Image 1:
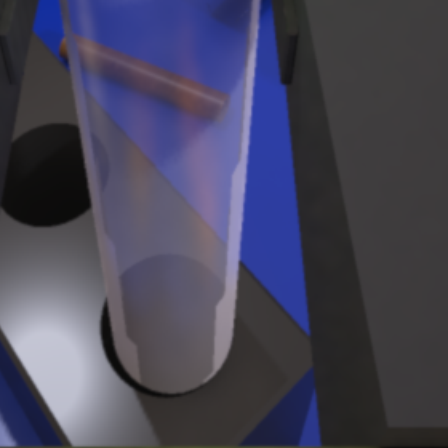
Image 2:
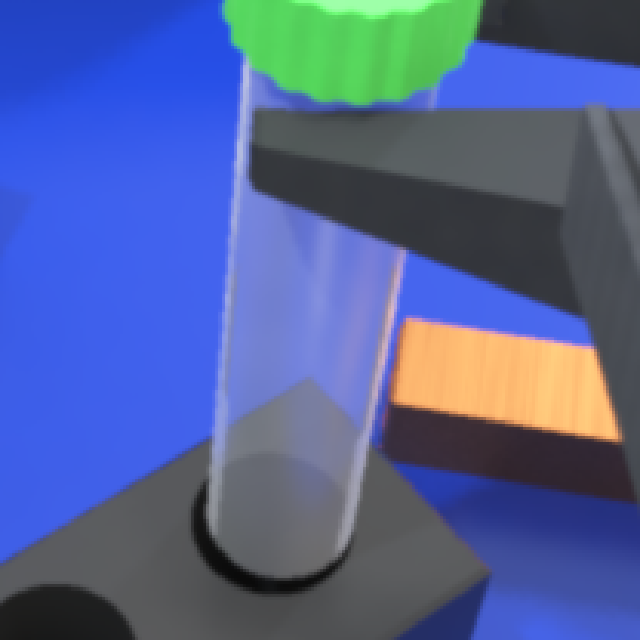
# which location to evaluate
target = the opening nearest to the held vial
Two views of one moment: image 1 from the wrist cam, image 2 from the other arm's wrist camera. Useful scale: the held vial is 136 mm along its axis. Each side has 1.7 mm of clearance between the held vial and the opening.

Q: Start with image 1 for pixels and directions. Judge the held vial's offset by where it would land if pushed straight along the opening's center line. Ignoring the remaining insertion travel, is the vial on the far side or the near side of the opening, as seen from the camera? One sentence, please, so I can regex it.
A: It is on the near side.
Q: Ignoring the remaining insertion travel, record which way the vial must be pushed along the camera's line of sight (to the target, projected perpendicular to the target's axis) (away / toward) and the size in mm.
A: Away, 1 mm
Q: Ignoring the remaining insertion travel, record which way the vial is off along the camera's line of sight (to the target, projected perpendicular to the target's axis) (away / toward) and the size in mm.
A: Toward, 1 mm
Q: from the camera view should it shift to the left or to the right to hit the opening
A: to the left
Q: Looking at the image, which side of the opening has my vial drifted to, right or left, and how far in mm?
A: Right, 1 mm
